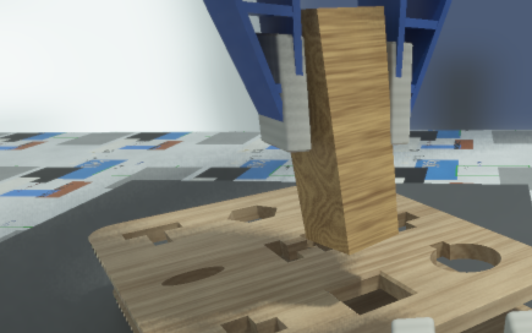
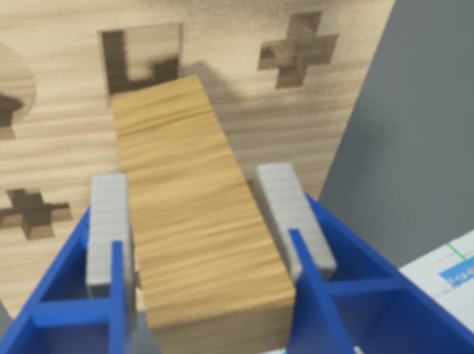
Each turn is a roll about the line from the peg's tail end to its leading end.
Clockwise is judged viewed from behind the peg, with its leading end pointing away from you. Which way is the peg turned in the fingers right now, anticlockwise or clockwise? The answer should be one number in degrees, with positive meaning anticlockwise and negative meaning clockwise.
10
